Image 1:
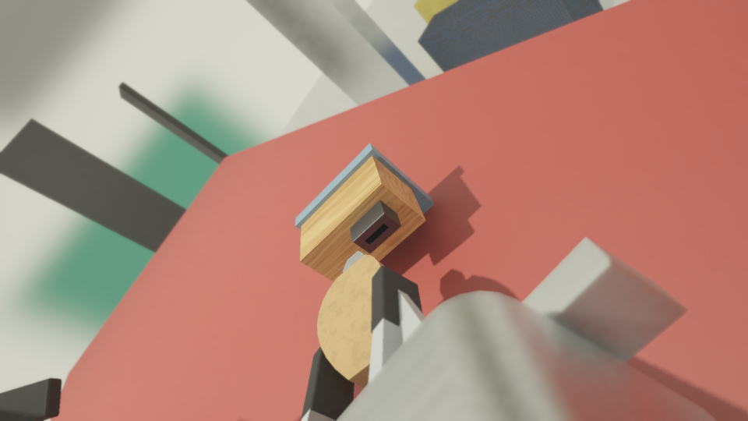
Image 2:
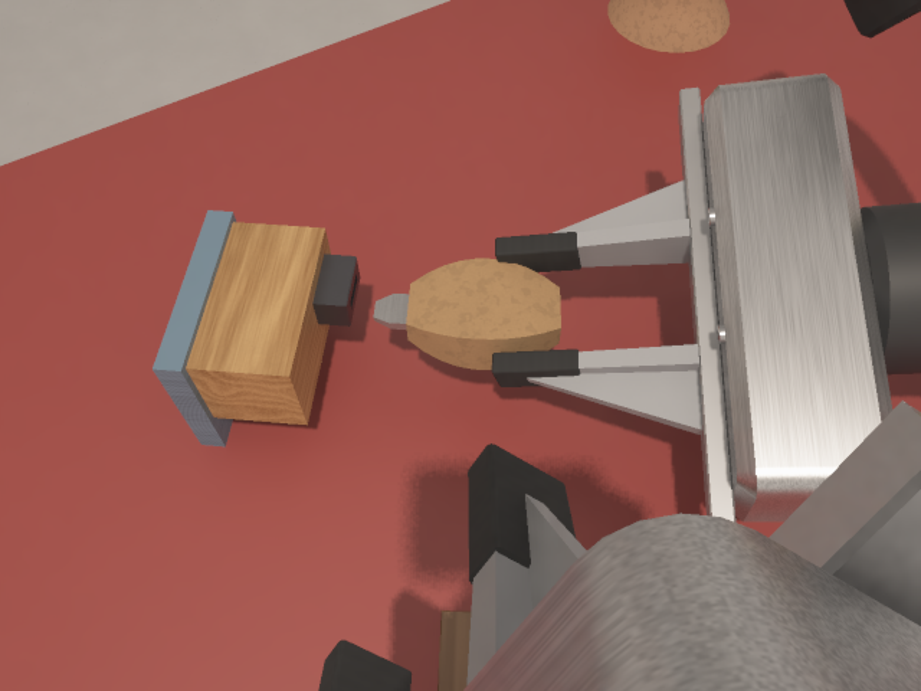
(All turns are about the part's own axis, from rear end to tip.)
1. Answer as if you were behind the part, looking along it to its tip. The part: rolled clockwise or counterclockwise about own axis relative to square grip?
clockwise

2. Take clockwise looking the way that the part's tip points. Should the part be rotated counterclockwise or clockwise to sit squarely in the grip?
counterclockwise

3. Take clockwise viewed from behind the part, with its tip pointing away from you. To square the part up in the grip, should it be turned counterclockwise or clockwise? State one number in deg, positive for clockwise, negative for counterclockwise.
-15

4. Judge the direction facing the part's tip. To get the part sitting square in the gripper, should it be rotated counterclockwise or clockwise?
clockwise
